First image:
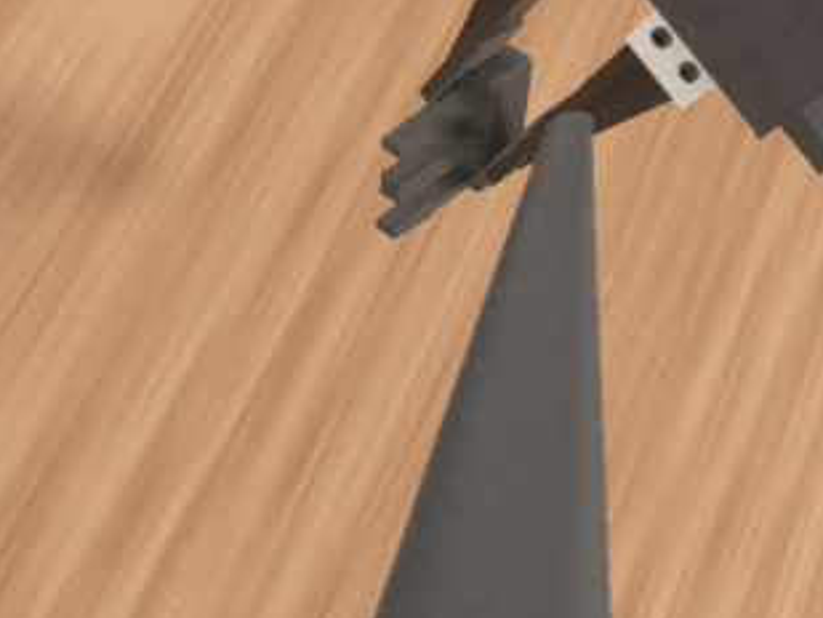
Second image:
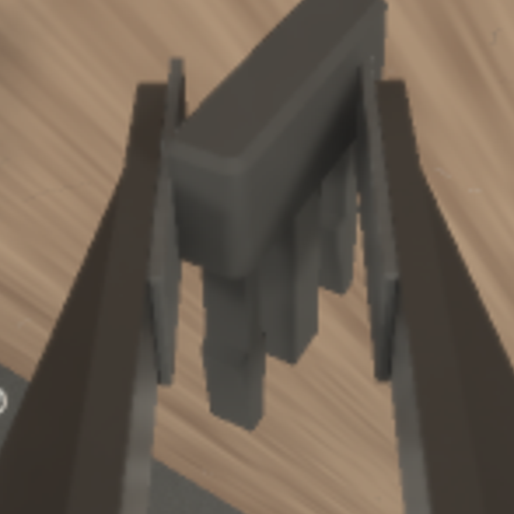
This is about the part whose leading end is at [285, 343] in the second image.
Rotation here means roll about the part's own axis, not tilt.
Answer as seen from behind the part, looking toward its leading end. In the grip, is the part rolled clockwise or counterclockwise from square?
Clockwise
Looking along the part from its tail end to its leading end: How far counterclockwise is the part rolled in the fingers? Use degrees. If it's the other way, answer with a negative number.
-28.8
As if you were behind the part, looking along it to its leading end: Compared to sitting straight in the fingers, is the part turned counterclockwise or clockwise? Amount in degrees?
Clockwise, 28.8°
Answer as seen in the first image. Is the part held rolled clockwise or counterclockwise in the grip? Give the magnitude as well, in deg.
Counterclockwise, 28.8°
